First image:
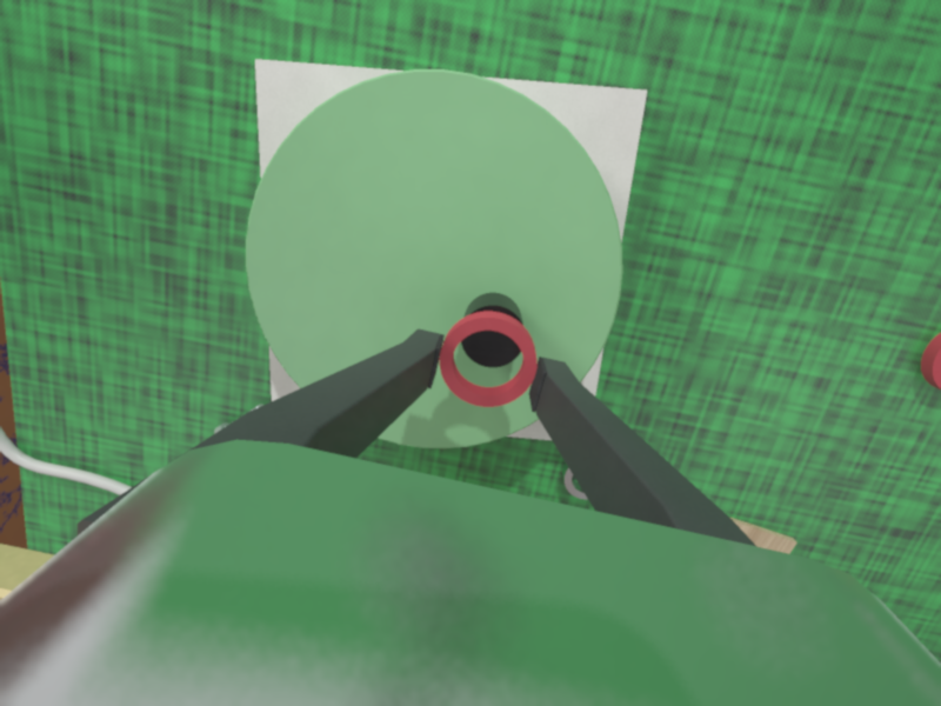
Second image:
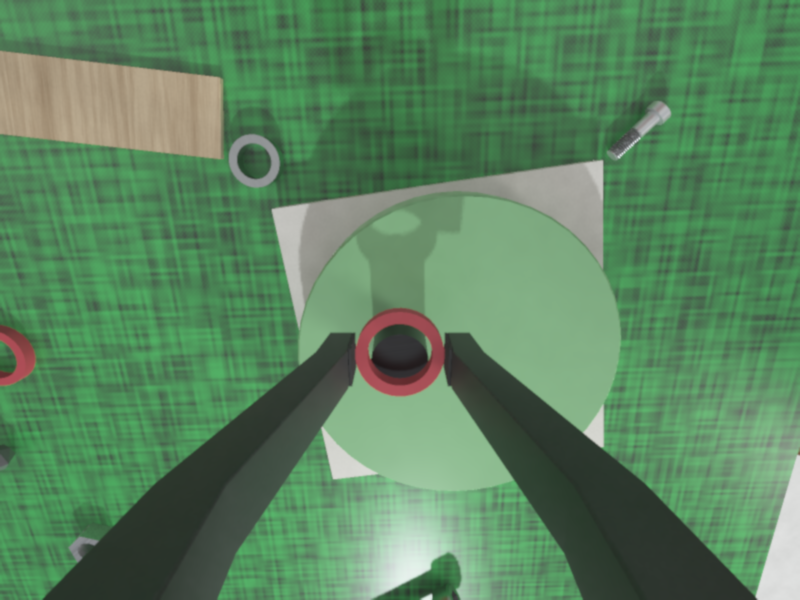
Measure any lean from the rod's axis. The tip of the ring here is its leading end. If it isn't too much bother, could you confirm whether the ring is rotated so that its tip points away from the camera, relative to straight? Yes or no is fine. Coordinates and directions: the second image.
Yes
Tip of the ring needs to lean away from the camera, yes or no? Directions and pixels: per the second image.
No
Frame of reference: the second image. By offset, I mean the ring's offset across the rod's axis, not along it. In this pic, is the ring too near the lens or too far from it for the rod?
Too near
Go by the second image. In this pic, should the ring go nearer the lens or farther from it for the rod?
Farther
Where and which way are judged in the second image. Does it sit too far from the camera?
No.
